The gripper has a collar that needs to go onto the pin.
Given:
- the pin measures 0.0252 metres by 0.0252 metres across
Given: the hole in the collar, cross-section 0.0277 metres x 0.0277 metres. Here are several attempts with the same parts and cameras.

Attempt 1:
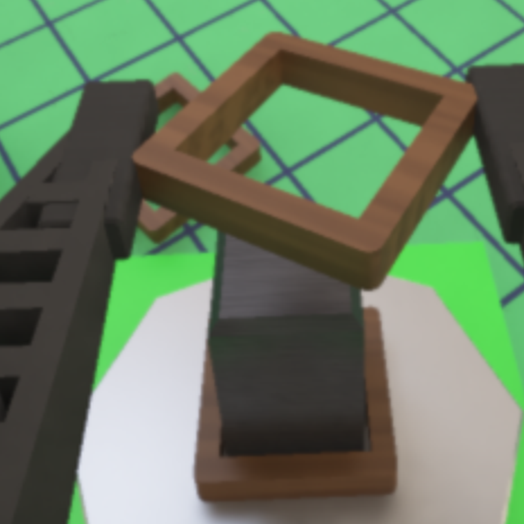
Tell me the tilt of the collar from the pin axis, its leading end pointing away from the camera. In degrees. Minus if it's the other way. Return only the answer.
0
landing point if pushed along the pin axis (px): [320, 292]
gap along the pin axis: 0.029 m

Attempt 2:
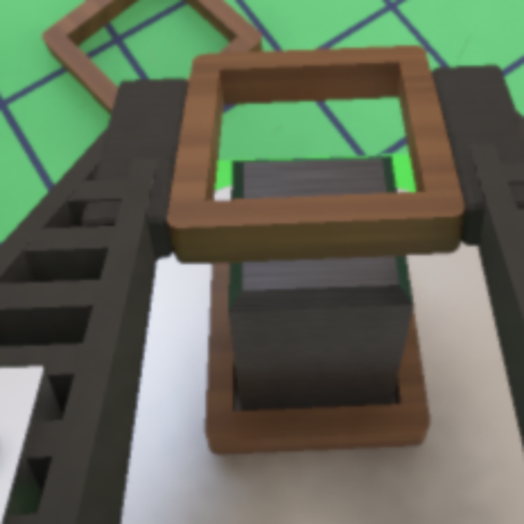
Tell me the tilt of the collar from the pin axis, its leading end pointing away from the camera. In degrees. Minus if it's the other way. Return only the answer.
-10
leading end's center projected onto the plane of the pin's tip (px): [313, 184]
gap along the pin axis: 0.006 m

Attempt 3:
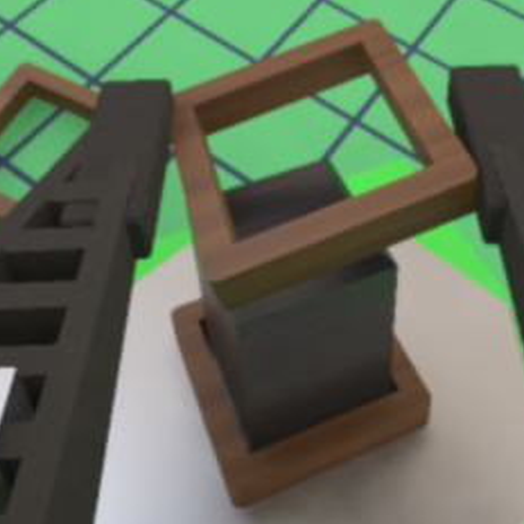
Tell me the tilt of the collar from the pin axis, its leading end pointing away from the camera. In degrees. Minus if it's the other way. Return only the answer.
4
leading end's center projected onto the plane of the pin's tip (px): [315, 215]
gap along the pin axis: 0.011 m

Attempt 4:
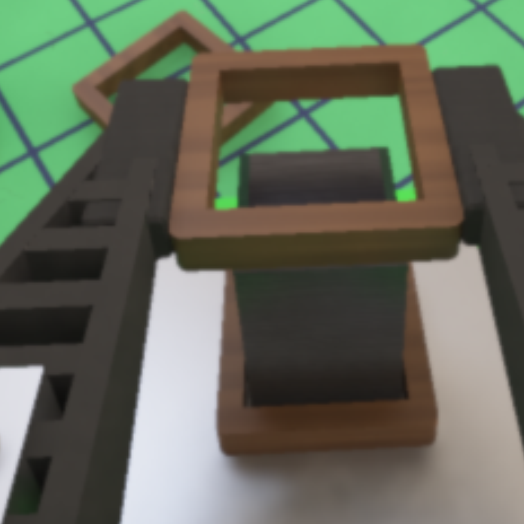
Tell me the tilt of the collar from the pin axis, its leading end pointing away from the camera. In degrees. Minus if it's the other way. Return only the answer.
3
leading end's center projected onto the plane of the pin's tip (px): [315, 208]
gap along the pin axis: 0.009 m

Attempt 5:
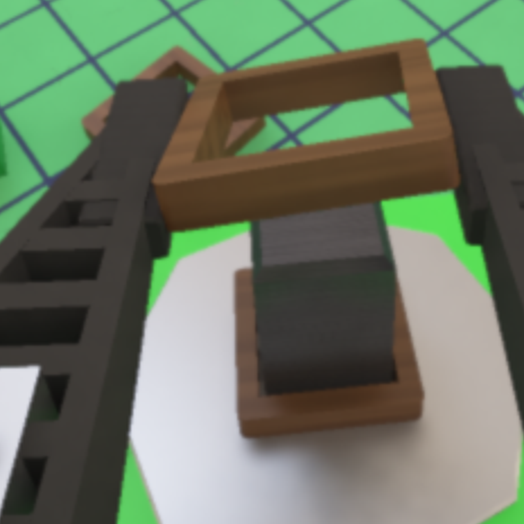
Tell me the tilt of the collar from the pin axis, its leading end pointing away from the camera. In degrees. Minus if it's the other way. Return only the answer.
-16
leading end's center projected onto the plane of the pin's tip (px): [321, 297]
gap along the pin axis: 0.033 m

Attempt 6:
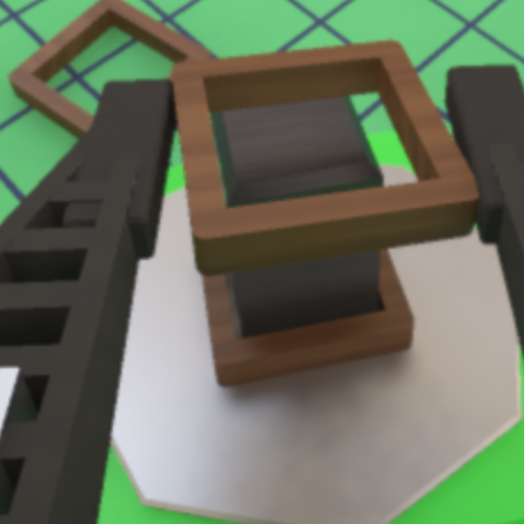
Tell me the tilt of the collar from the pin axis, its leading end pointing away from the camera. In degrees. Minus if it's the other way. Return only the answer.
0
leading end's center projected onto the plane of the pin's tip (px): [312, 203]
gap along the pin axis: 0.009 m

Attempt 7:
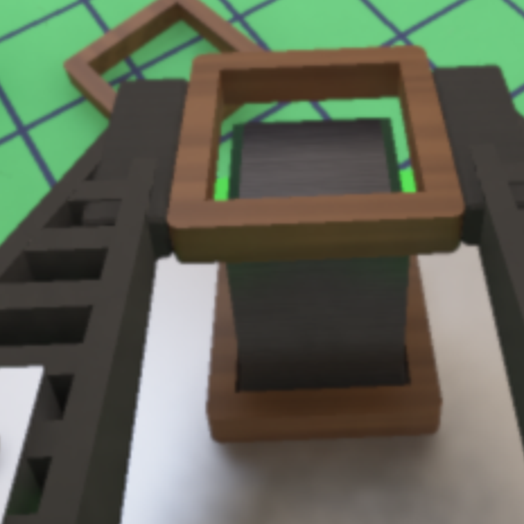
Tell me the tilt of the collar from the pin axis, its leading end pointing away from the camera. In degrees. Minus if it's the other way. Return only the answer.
0
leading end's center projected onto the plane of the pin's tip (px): [313, 166]
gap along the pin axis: 0.001 m

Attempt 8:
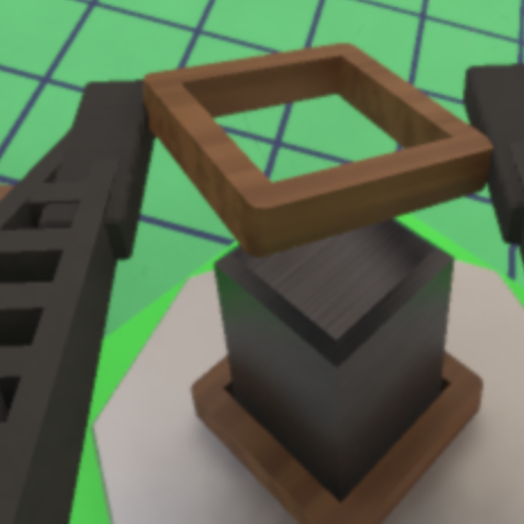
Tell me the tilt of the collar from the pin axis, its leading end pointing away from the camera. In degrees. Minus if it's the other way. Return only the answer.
-11
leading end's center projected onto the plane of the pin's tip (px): [310, 218]
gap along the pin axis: 0.014 m
